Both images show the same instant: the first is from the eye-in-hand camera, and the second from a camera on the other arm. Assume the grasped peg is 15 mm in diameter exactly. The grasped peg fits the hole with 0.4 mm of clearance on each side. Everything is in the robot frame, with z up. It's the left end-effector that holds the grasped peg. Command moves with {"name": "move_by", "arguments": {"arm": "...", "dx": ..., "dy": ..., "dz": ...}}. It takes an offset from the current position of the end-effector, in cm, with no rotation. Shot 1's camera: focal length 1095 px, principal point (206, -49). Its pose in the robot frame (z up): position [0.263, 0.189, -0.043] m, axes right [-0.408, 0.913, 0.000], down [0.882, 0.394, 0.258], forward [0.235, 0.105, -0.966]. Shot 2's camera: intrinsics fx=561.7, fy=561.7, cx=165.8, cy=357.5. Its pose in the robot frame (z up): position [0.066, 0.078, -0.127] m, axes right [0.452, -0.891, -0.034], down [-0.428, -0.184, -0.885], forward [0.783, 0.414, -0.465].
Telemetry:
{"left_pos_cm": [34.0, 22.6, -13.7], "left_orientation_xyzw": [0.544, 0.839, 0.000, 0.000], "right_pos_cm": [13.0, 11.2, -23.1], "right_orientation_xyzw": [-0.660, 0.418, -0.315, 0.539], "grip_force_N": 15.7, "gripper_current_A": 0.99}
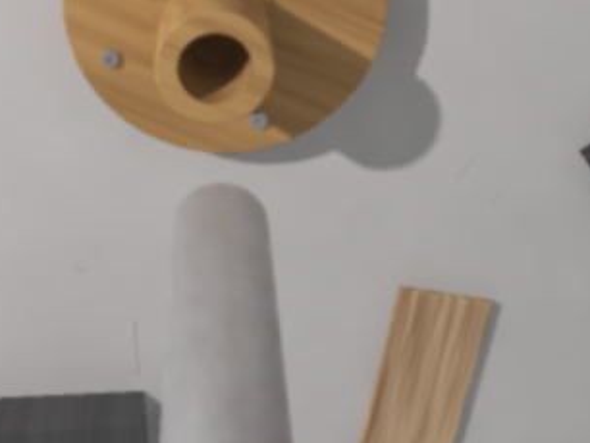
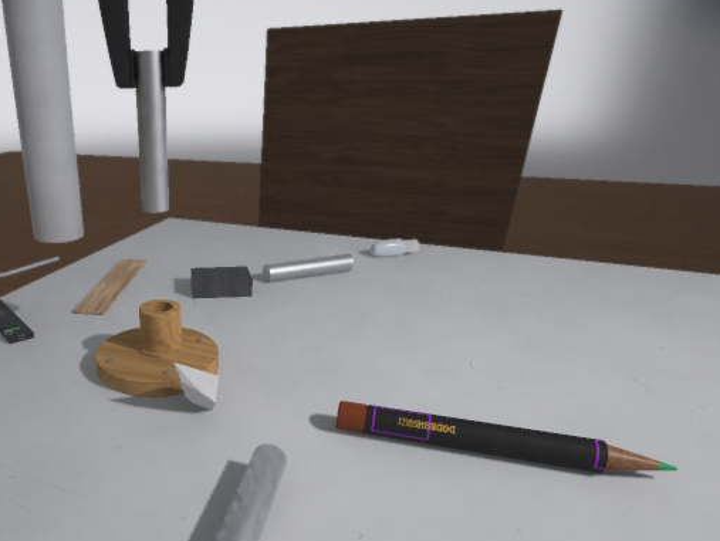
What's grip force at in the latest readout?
15.7 N

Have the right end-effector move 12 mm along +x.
{"name": "move_by", "arguments": {"arm": "right", "dx": 1.2, "dy": 0.0, "dz": 0.0}}
